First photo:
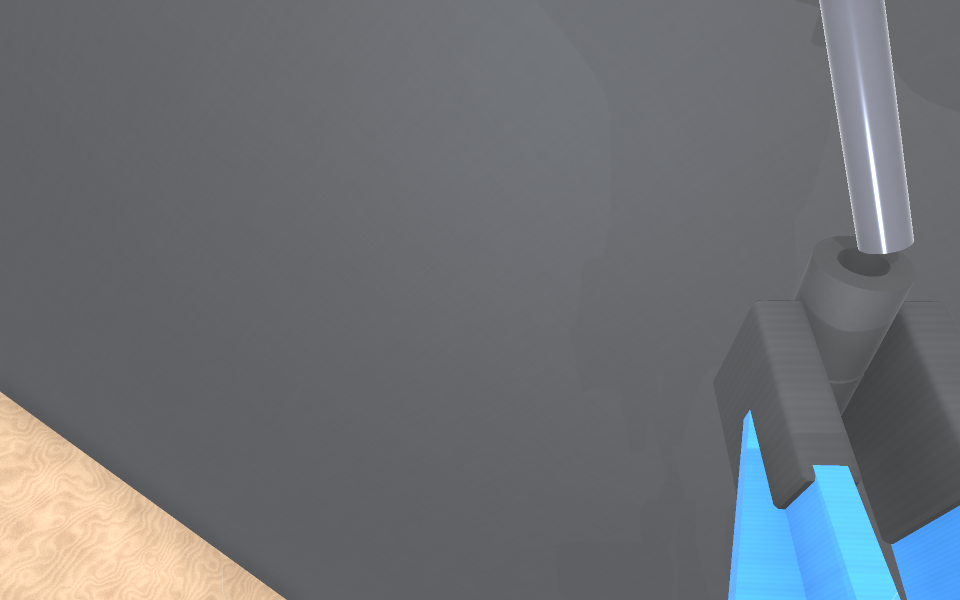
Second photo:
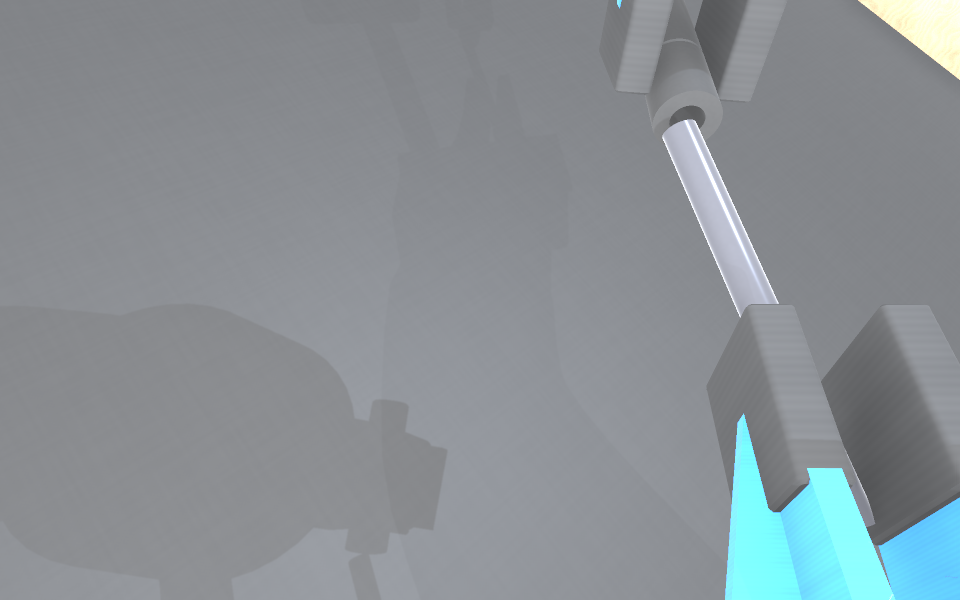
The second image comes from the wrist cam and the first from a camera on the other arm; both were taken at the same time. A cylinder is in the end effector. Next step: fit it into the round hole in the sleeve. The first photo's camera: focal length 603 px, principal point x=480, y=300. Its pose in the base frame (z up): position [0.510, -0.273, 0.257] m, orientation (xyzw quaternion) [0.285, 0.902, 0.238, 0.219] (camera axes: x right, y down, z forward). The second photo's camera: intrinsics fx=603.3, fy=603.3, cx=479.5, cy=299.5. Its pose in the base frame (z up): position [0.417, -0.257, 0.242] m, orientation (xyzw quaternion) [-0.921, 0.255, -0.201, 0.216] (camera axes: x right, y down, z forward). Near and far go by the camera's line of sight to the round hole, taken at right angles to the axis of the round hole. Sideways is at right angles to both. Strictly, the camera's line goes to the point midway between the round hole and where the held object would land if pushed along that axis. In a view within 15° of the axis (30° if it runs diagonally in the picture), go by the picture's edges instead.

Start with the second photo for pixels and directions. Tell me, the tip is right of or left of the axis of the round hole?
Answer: Left
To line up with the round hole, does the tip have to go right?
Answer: Yes
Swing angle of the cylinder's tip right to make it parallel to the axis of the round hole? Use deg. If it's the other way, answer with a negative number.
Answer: 7
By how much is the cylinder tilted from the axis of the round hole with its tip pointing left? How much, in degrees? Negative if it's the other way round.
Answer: 7
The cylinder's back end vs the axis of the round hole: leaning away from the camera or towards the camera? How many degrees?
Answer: 26° away
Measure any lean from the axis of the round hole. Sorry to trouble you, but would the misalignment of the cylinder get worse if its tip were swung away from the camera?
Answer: No
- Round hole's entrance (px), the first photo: x=863, y=261
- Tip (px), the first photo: x=885, y=244
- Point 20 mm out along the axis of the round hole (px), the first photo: x=928, y=120
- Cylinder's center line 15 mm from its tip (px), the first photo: x=869, y=133
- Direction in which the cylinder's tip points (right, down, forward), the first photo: [0.34, 0.88, 0.32]
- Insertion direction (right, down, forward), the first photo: [0.04, 0.76, 0.65]
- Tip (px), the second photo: x=679, y=130
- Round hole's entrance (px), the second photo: x=687, y=120
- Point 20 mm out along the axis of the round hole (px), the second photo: x=708, y=195
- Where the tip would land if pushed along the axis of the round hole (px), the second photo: x=676, y=121
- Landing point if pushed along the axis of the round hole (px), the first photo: x=877, y=260
